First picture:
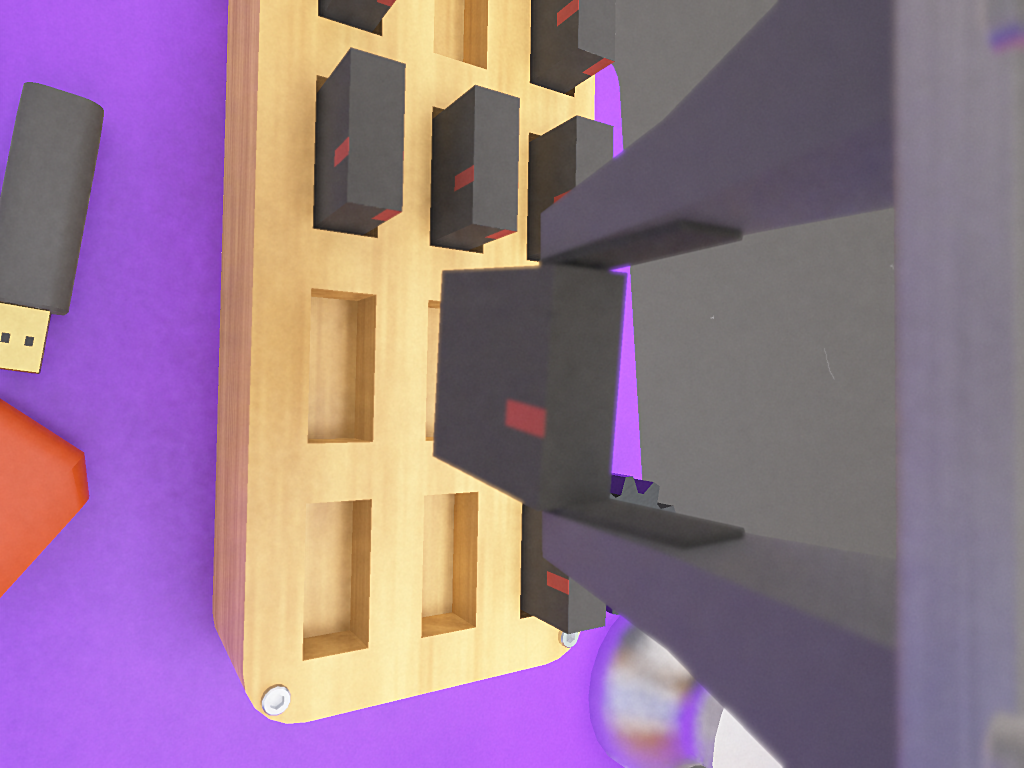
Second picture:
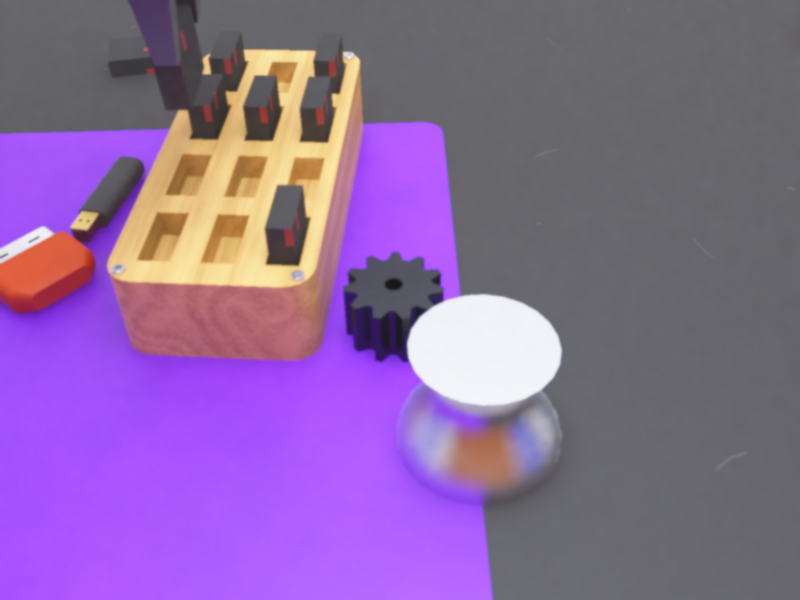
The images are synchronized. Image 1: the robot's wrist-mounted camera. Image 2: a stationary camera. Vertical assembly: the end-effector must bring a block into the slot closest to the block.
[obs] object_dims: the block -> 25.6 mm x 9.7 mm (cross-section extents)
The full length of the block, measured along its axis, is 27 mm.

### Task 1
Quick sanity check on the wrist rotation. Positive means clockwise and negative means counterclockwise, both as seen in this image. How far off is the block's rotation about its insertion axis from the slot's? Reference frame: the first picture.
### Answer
-2°
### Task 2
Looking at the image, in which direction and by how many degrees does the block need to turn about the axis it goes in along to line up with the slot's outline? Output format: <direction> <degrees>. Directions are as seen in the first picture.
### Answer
clockwise 2
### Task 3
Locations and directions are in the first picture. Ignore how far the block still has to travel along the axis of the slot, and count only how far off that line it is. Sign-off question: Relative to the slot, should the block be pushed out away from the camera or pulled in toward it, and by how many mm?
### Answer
In toward the camera, 6 mm
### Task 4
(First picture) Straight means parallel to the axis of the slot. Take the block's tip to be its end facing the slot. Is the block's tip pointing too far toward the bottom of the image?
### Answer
No
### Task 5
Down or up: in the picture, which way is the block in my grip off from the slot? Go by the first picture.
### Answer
down
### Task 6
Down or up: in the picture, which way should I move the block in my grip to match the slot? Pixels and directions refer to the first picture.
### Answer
up
